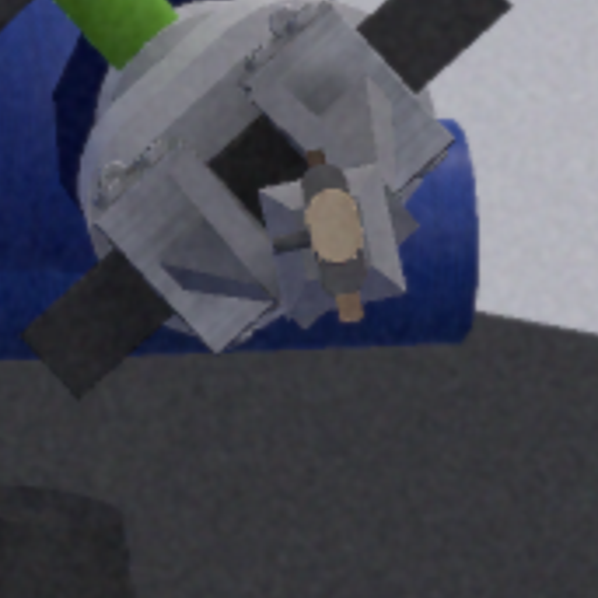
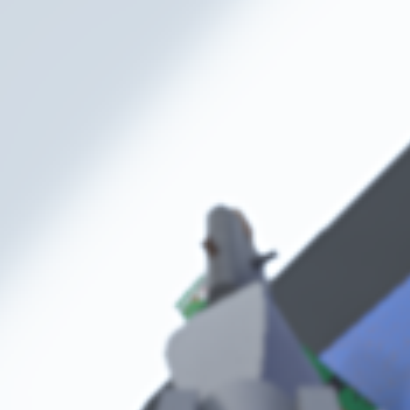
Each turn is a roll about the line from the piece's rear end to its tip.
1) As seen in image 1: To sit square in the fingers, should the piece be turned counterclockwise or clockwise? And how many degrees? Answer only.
Counterclockwise, 30°

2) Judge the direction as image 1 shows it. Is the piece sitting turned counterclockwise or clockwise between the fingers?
Clockwise

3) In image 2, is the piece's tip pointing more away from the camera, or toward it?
Away
